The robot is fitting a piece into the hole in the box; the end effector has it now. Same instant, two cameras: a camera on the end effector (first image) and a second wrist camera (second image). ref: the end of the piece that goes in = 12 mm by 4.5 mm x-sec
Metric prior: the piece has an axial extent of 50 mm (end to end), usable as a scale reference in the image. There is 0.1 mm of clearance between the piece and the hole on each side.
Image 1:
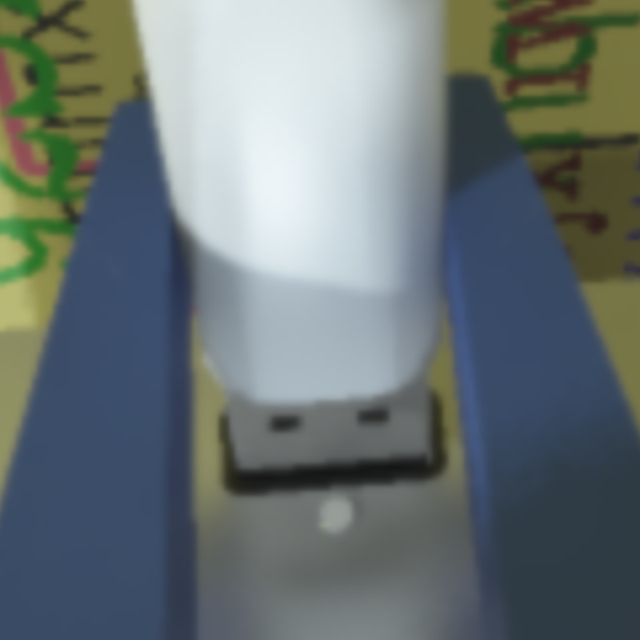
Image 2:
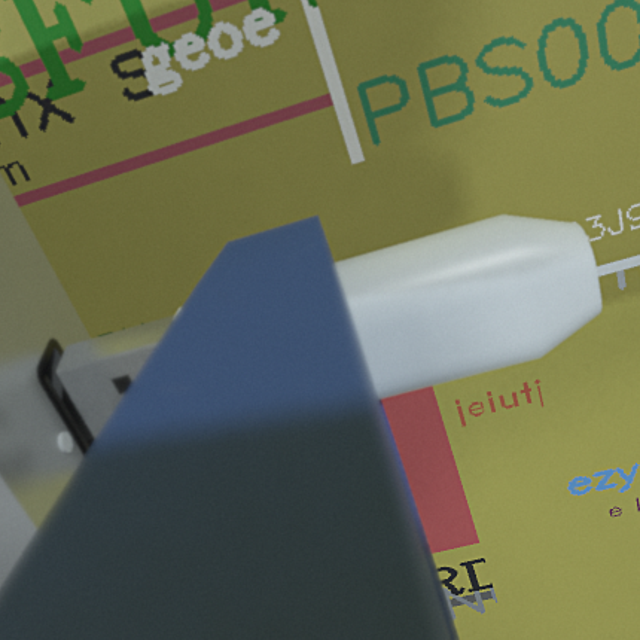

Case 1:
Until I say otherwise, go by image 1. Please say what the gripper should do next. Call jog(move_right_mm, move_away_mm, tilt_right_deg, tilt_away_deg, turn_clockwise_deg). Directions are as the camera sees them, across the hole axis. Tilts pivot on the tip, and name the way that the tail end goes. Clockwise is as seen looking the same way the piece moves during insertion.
jog(0.0, 0.0, 0, 0, 0)
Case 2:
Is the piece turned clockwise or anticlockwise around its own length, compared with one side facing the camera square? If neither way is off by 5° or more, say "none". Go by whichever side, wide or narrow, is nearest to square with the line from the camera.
none
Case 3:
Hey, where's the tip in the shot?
[331, 430]
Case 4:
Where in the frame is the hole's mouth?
[332, 439]
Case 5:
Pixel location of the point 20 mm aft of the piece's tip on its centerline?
[315, 257]
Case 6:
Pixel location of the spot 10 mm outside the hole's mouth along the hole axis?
[325, 359]
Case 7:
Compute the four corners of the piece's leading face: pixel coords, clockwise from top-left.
[235, 406], [423, 391], [429, 455], [237, 471]
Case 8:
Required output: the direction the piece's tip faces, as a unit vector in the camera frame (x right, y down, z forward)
[0.02, 0.66, 0.75]
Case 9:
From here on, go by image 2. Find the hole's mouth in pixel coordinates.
[76, 408]
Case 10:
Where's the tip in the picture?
[86, 405]
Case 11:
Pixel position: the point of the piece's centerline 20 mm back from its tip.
[276, 353]
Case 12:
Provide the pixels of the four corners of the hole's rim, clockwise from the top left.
[54, 346], [107, 436], [97, 468], [41, 375]
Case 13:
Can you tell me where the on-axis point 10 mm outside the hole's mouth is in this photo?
[169, 382]
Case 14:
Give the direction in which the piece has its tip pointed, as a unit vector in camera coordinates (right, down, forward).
[-0.95, 0.27, 0.16]
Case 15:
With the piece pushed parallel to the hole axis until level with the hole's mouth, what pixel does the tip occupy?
[76, 408]
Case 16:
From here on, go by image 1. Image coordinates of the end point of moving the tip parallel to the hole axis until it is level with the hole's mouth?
[332, 439]
